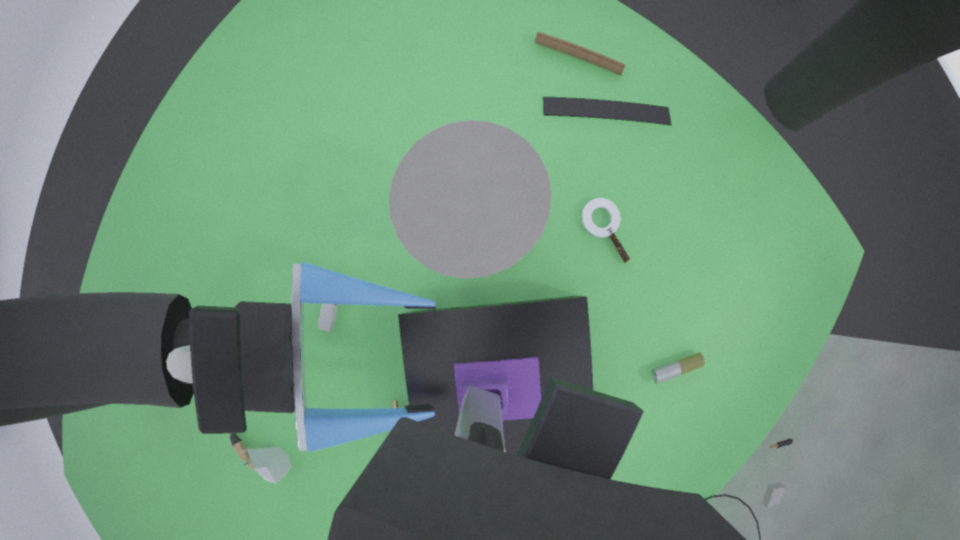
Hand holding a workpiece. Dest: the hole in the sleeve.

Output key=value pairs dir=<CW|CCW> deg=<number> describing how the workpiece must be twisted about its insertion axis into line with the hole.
dir=CCW deg=25.9

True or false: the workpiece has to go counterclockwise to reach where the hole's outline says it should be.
True.

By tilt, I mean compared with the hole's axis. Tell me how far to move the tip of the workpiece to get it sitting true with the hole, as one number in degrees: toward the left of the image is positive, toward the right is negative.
-4.2°

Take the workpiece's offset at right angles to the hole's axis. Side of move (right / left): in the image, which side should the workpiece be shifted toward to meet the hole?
Right

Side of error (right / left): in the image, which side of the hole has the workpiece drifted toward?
Left

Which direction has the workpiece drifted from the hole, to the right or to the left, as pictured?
It has drifted to the left.

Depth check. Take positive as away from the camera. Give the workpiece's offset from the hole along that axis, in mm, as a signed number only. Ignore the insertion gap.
-1.7

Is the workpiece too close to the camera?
Yes.

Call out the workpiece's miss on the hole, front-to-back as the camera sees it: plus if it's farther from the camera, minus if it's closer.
-1.7 mm
